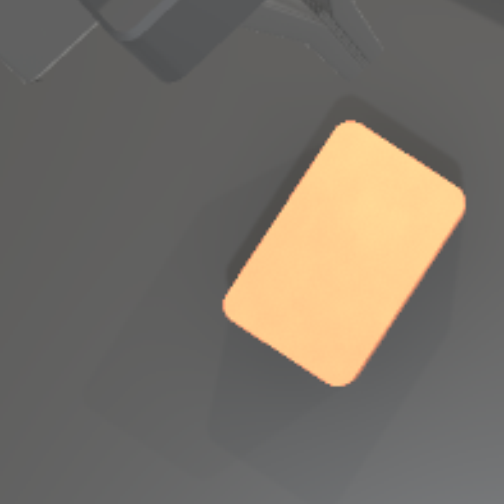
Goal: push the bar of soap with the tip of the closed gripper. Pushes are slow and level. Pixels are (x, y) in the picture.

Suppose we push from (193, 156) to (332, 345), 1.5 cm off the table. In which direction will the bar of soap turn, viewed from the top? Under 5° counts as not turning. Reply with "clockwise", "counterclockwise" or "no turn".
counterclockwise
